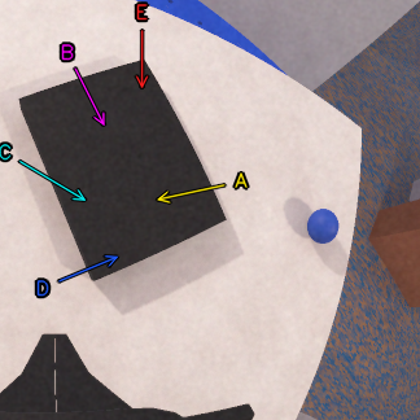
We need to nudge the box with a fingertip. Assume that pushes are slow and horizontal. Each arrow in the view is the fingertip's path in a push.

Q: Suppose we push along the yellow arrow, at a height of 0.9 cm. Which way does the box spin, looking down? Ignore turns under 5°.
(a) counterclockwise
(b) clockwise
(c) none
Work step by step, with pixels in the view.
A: The push goes from (224, 185) to (158, 199).
In the view, it goes mostly left.
The center of mass is at (122, 160).
The push's line passes below the center of mass.
Pushing left, below the center of mass, turns it clockwise.
Answer: b
